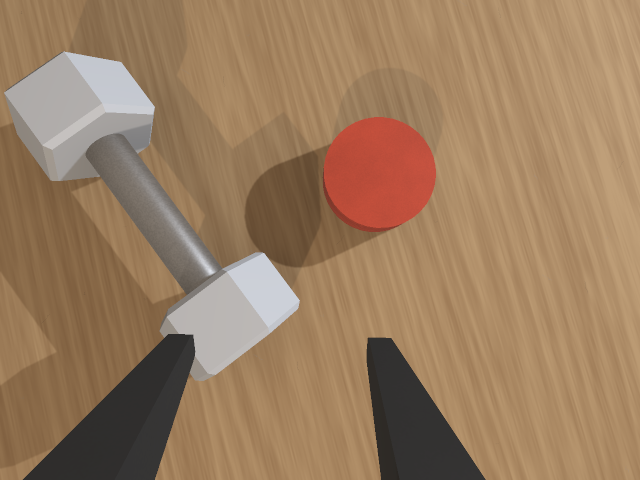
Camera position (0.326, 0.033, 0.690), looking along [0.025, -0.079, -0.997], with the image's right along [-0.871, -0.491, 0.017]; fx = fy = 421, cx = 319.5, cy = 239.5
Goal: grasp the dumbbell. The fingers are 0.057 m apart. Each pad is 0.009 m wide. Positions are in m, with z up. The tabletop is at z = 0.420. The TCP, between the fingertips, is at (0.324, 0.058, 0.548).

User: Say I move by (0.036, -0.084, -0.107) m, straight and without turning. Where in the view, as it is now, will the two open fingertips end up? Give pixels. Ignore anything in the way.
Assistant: (264, 160) and (358, 163)

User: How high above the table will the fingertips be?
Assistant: 0.021 m

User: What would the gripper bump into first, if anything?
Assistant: The cylinder

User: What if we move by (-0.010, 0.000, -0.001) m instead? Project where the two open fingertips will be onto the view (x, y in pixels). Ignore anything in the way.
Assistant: (220, 358) and (391, 361)

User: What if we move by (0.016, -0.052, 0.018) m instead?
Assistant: (220, 172) and (412, 177)

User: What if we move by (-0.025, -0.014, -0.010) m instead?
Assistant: (282, 337) and (442, 340)

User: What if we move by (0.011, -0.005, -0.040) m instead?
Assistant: (205, 304) and (339, 306)
